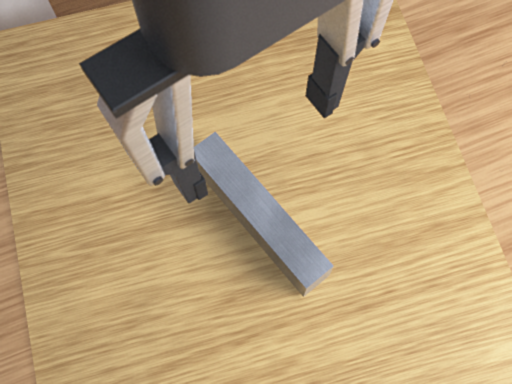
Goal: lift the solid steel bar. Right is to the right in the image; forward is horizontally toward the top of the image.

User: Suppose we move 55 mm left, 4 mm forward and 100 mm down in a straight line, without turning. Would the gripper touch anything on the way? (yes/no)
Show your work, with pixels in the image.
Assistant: Path of the gripper's tip: [258, 143] to [176, 201]
Height above the table: 121 mm to 21 mm
After 106 mm, a finger hits the solid steel bar at [226, 155].
Answer: yes
